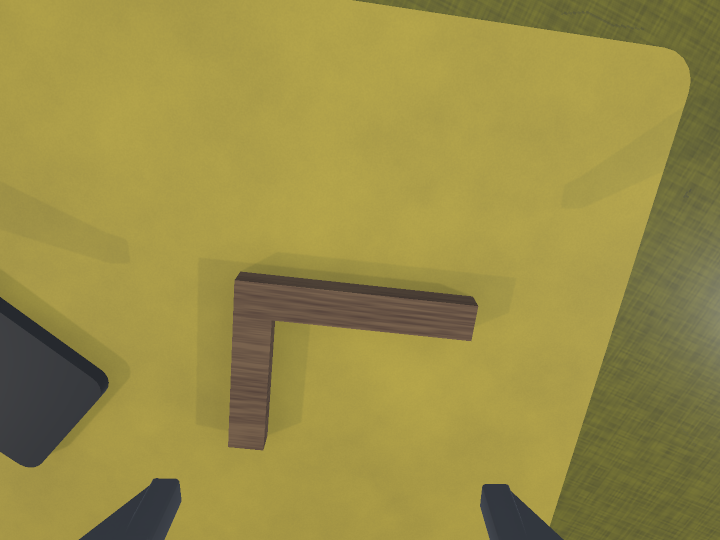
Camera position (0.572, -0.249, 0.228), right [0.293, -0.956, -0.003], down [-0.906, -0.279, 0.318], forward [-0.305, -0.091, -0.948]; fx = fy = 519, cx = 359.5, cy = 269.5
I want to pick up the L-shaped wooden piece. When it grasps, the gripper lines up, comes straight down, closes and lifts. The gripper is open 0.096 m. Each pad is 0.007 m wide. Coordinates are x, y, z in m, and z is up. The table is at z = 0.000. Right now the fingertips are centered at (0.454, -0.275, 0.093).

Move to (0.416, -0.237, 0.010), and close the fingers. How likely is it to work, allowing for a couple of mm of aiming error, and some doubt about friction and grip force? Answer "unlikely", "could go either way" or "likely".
could go either way

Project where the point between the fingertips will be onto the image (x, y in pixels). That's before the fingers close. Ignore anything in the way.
(244, 411)
